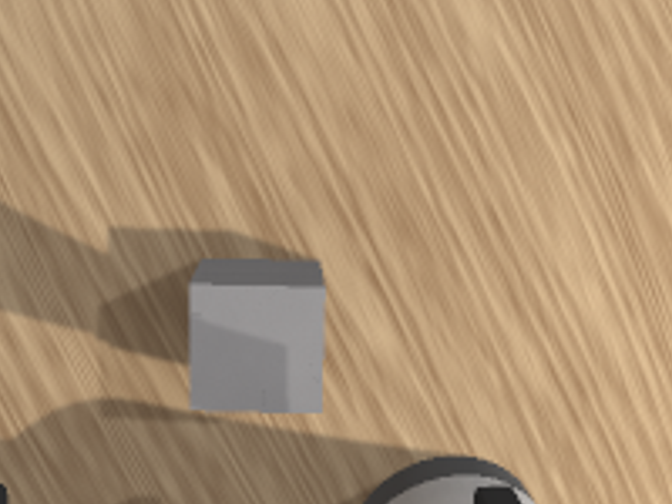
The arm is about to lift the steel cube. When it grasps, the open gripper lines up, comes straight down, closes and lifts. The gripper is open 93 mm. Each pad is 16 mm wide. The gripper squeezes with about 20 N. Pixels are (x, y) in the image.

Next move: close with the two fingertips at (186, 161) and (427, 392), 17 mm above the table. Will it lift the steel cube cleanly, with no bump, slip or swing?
No.
